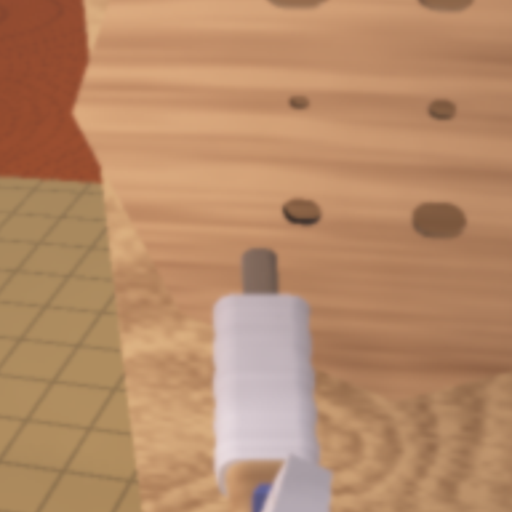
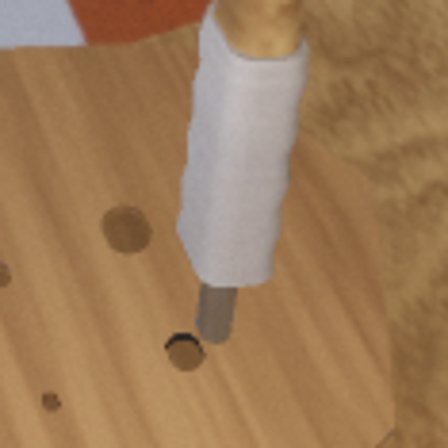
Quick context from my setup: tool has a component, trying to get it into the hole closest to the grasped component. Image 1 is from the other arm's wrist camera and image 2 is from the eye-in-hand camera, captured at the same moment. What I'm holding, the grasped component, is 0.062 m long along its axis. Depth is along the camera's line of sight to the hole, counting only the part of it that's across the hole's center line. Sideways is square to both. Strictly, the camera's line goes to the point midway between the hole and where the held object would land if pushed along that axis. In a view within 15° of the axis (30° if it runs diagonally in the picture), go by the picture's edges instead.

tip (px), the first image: (259, 257)
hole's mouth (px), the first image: (302, 212)
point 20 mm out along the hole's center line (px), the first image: (278, 273)
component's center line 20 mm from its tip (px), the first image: (262, 350)
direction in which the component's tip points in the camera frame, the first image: [-0.07, -0.80, 0.59]
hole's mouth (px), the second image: (184, 351)
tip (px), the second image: (212, 329)
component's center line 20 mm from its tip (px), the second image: (231, 203)
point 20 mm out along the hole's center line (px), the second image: (178, 268)
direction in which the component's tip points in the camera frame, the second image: [-0.14, 0.77, 0.63]
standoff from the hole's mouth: 11.3 mm
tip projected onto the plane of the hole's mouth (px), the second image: (214, 374)
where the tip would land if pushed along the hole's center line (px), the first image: (273, 223)
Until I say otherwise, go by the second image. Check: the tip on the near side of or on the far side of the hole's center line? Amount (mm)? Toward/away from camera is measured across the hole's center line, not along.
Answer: near side, 3.7 mm
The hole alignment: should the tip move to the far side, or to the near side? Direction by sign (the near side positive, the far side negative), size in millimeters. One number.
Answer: -3.7
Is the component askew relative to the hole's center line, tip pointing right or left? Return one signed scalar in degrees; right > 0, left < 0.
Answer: -8.3
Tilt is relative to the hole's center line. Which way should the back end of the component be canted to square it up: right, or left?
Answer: It should be canted left.
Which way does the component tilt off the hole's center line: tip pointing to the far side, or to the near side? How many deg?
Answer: near side, 15.8 deg
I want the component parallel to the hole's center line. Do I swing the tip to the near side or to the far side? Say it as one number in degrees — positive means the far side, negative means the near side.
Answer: 15.8
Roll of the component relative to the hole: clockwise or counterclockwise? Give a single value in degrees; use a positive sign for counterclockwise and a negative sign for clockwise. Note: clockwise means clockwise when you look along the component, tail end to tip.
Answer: -6.3
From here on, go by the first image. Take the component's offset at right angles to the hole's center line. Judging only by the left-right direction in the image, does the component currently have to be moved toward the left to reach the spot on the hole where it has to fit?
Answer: No
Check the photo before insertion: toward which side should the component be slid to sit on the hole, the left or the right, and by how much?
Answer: The right, 3.7 mm
